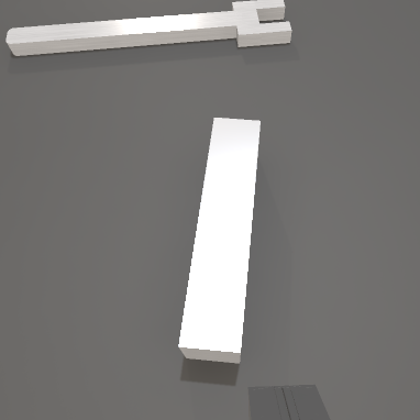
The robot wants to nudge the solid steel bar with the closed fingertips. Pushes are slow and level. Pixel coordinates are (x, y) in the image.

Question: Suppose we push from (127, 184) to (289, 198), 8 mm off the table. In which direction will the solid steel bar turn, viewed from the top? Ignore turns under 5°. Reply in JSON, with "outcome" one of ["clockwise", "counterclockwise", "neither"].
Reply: {"outcome": "clockwise"}
